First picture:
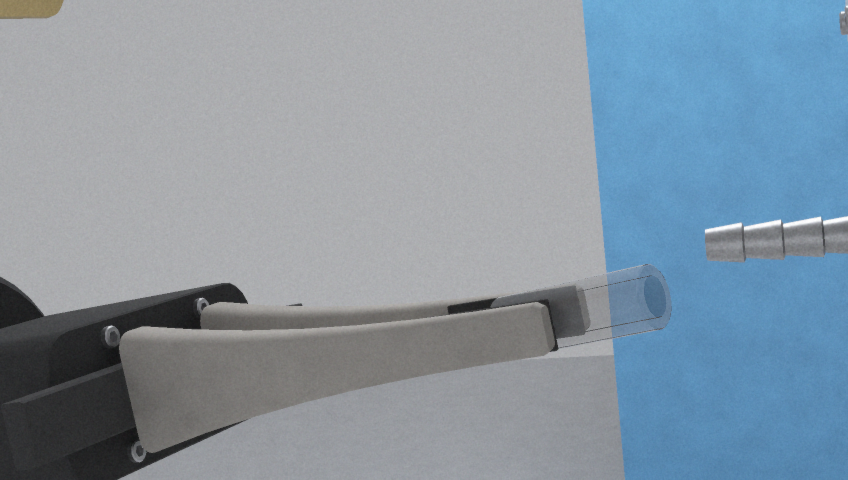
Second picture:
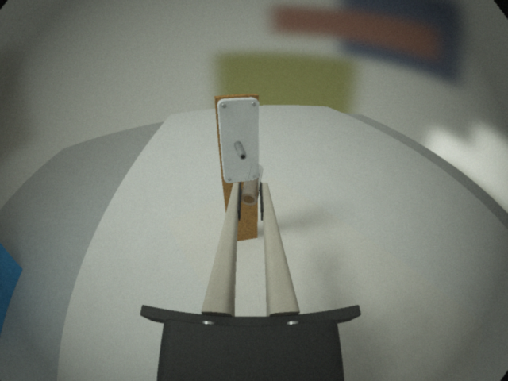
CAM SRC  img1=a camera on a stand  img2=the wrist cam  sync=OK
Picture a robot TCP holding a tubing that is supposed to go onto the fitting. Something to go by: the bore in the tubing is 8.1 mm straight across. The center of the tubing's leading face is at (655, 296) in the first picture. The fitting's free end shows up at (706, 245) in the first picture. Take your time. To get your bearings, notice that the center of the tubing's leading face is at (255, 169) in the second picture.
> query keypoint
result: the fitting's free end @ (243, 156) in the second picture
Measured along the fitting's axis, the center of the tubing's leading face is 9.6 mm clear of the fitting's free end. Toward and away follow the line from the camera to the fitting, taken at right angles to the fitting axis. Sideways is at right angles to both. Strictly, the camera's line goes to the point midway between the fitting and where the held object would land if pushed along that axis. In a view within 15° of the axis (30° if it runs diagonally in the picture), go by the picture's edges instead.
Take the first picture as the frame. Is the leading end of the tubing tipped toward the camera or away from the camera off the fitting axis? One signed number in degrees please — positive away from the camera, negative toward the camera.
-23
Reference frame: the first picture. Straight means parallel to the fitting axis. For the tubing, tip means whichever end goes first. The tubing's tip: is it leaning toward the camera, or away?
toward
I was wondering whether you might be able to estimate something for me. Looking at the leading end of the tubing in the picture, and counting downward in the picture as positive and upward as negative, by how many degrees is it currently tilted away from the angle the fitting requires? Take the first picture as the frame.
-8°
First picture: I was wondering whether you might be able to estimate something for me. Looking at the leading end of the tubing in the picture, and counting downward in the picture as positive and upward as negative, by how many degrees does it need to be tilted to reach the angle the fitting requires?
+8°
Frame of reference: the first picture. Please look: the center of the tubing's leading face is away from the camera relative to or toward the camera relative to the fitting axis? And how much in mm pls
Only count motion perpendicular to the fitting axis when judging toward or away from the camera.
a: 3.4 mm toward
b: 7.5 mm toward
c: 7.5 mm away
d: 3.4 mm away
b
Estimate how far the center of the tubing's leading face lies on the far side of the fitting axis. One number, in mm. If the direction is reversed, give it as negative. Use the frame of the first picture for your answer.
-7.5
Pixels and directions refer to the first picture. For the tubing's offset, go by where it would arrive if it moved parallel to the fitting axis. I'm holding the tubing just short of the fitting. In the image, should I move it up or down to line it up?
up
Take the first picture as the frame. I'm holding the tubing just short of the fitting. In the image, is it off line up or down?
down
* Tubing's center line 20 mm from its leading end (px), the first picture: (566, 314)
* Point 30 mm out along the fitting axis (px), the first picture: (552, 255)
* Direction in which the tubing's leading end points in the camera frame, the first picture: [0.77, -0.21, -0.60]
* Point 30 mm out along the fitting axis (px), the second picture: (250, 173)
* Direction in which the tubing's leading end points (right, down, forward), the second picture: [0.16, -0.72, 0.67]
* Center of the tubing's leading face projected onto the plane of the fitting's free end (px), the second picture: (253, 163)
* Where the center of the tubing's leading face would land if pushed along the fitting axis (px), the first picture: (707, 293)
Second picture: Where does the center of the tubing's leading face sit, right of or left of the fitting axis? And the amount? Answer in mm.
Right, 5.1 mm
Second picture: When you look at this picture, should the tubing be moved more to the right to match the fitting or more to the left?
left
